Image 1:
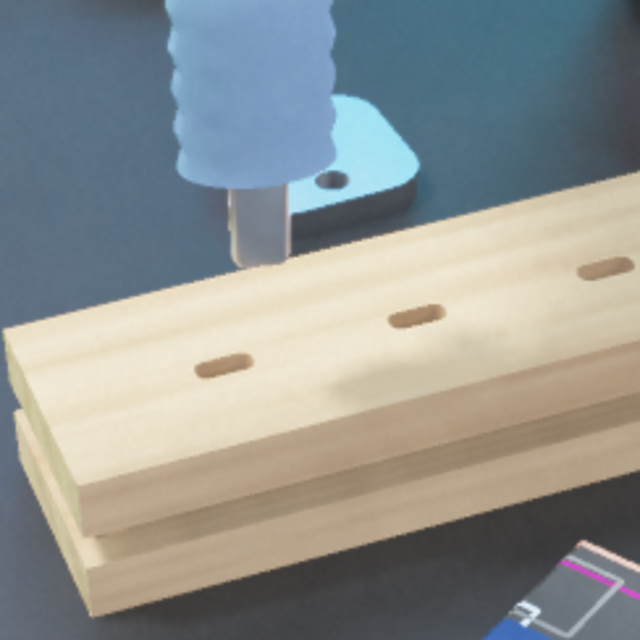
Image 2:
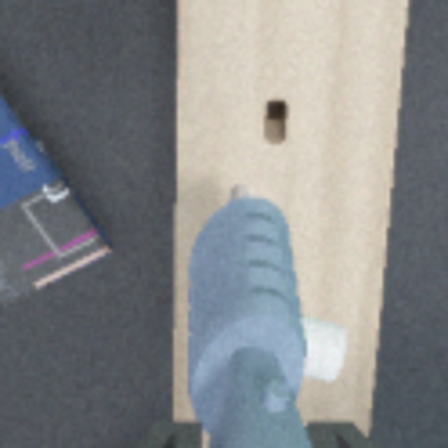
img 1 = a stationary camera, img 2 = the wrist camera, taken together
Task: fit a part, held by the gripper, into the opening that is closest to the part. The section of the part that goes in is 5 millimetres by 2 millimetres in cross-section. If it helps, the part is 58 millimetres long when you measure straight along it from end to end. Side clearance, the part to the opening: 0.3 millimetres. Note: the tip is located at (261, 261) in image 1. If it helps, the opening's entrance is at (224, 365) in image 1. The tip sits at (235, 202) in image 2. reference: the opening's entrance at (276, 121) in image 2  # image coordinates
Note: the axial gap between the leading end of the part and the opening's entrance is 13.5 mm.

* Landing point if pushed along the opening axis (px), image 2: (236, 138)
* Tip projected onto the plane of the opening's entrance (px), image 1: (264, 387)
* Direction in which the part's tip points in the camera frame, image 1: [0.09, 0.70, 0.70]
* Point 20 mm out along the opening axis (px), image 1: (216, 176)
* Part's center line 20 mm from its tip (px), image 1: (251, 44)
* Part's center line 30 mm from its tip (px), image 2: (250, 421)
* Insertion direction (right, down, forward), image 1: [0.08, 0.68, 0.73]
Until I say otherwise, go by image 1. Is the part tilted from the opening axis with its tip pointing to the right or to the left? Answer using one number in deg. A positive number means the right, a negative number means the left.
1
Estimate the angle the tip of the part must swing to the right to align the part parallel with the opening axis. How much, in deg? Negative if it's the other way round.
-1
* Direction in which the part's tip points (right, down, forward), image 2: [0.01, -0.32, 0.95]
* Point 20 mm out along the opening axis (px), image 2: (282, 219)
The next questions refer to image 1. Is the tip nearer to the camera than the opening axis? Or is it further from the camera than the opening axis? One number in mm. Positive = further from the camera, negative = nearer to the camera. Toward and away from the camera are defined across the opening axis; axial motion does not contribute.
-3.4
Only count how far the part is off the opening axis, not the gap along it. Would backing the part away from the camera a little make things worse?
No
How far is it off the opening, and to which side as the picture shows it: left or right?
3.6 mm to the right
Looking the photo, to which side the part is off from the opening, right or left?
Right
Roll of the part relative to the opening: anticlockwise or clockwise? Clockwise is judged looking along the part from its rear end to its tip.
Clockwise
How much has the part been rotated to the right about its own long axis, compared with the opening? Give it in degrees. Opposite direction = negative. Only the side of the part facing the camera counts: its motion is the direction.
-15
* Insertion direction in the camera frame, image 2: [0.05, -0.32, 0.95]
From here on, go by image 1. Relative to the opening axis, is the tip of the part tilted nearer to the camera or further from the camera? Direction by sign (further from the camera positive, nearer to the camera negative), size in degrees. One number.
-2
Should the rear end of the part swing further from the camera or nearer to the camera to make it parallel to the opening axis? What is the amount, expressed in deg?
Nearer, 2°
